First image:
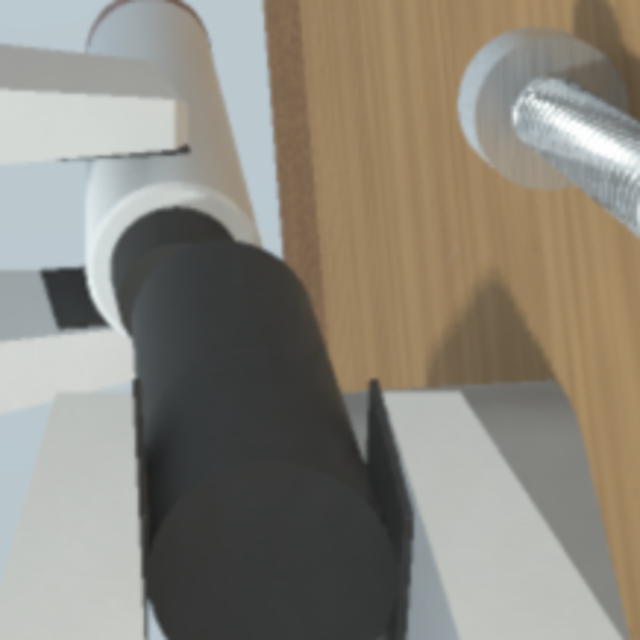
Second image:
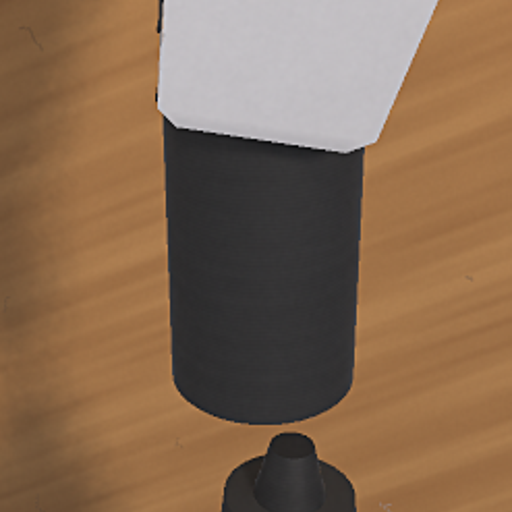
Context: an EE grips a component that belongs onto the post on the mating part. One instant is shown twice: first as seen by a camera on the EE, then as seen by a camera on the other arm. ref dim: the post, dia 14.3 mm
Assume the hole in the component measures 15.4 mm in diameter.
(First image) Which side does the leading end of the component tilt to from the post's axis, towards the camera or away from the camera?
away
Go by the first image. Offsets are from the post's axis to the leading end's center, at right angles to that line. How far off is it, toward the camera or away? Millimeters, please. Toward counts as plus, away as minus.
+2.3 mm
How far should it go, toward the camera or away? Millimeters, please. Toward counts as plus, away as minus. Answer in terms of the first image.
-2.3 mm
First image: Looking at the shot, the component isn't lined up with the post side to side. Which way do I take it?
Left
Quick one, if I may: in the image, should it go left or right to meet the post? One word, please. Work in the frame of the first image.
left
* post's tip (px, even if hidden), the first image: (183, 327)
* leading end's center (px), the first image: (222, 326)
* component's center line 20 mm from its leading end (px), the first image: (241, 421)
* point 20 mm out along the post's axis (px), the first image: (196, 425)
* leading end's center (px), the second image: (262, 374)
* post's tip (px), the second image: (292, 445)
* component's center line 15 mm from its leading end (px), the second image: (262, 236)
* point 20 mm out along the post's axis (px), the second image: (302, 262)
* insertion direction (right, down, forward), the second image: [0.03, 0.88, 0.48]
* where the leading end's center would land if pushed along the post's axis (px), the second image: (260, 424)
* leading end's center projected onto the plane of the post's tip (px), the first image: (218, 300)
